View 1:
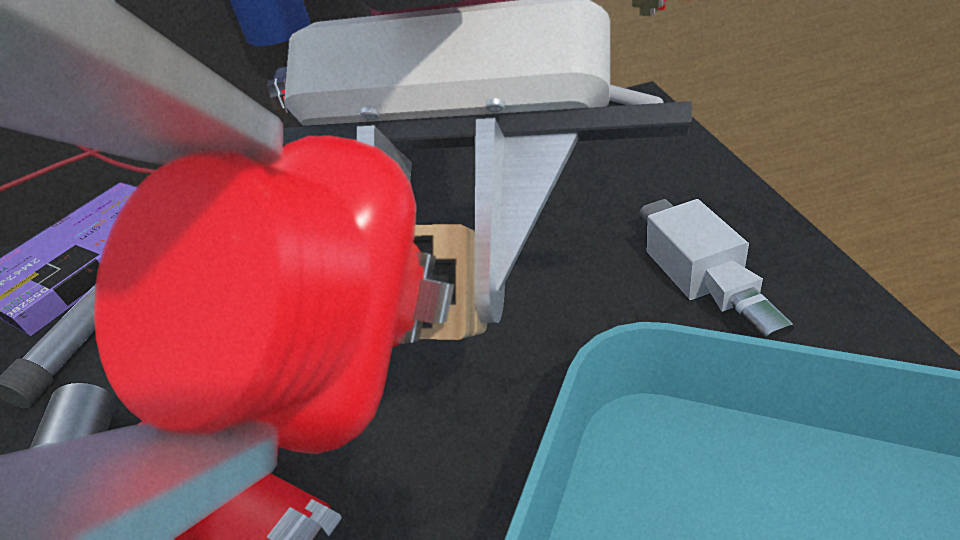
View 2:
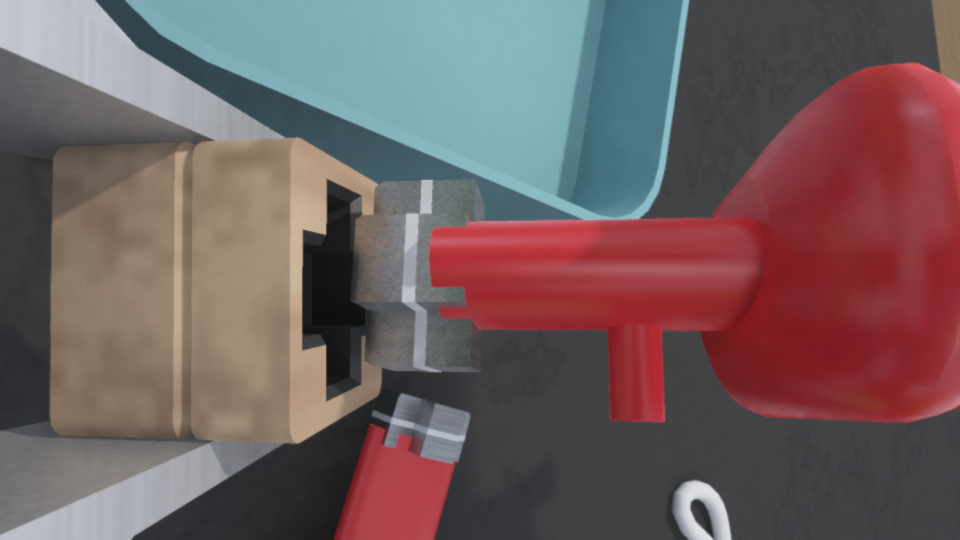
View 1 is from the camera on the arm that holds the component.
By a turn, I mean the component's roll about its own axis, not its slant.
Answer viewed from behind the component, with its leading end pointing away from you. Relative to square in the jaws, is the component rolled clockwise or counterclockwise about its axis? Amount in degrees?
clockwise, 11°
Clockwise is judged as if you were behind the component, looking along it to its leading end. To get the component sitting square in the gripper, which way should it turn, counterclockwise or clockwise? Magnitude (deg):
counterclockwise, 11°
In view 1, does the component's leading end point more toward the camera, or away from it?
away
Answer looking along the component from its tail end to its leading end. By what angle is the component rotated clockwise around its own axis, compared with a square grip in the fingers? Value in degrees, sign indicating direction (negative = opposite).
11
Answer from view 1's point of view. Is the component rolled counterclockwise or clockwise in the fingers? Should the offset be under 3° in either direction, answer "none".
clockwise
